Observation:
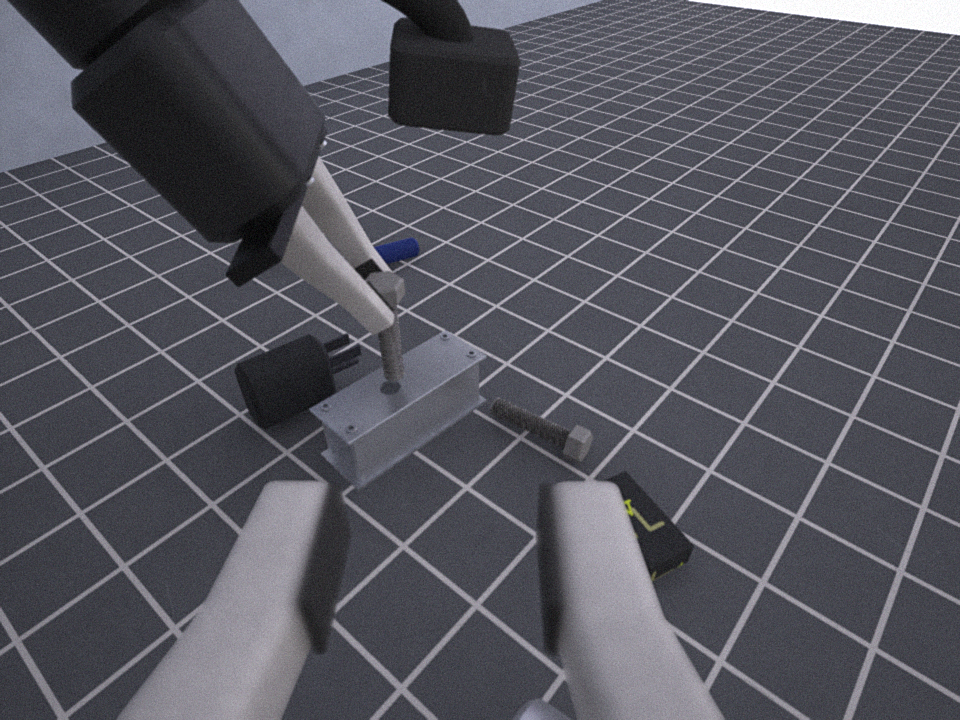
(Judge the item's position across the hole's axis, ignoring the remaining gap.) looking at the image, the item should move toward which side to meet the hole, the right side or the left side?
the left side
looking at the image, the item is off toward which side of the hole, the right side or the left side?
the right side
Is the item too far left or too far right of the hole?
right
